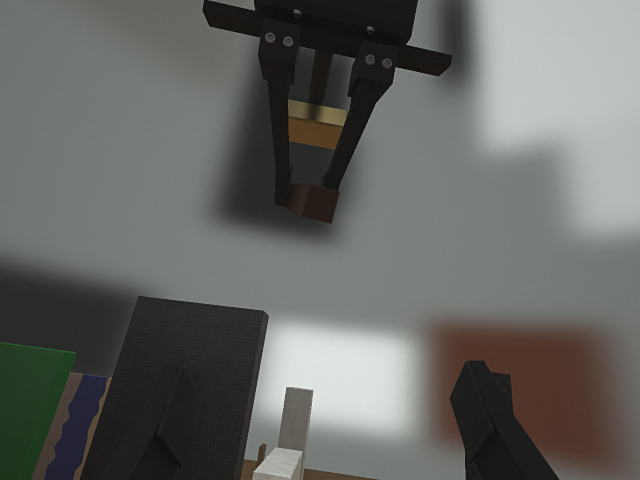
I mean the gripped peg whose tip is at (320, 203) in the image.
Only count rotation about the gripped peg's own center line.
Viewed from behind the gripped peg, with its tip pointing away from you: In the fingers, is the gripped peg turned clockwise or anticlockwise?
Anticlockwise

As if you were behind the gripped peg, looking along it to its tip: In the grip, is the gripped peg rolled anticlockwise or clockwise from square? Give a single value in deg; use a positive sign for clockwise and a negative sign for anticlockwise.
-5

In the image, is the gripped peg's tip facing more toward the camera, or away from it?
Toward
